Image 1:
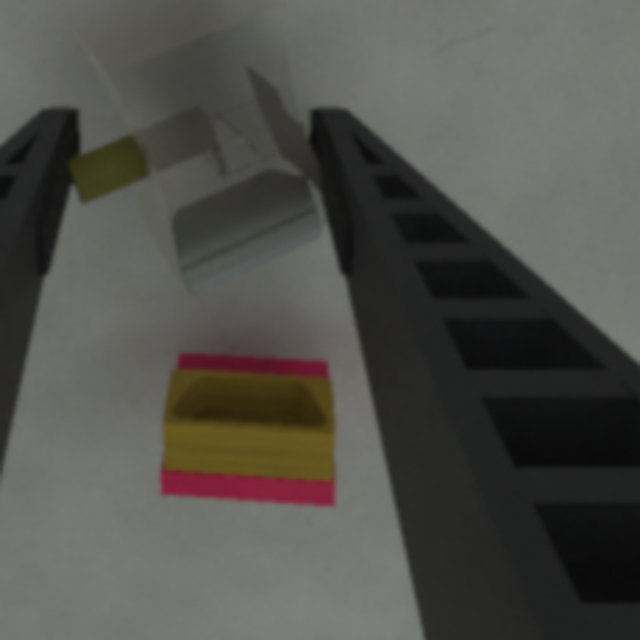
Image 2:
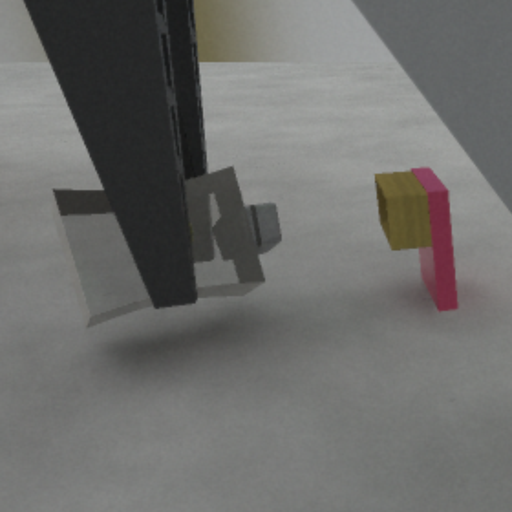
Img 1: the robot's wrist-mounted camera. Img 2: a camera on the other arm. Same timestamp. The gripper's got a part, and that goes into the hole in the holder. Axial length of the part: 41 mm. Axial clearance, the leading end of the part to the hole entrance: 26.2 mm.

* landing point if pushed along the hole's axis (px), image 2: (383, 218)

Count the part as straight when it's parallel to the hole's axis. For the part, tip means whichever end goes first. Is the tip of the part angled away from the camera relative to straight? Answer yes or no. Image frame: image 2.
yes

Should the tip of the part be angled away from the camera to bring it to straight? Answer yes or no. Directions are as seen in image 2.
no
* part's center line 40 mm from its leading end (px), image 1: (174, 25)
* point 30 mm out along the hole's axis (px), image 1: (252, 240)
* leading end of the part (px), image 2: (269, 229)
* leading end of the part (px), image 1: (250, 254)

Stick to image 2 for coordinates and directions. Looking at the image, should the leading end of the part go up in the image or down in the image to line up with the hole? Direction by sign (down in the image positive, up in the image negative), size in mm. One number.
-1.9

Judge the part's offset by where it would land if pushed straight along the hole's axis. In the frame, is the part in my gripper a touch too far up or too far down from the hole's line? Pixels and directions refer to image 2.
down
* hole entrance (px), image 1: (249, 400)
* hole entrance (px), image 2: (382, 210)
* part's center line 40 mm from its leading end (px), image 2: (76, 262)

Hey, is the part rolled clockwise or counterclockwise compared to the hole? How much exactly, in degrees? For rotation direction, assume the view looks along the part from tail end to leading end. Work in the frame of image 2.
counterclockwise, 23 degrees
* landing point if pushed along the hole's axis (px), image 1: (247, 391)

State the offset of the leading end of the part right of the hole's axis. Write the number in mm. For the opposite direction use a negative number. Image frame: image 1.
-0.4

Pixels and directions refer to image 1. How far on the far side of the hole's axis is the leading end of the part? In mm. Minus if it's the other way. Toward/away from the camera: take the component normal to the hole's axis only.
+1.9

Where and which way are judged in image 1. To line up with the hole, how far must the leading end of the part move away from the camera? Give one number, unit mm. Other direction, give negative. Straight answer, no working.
-1.9
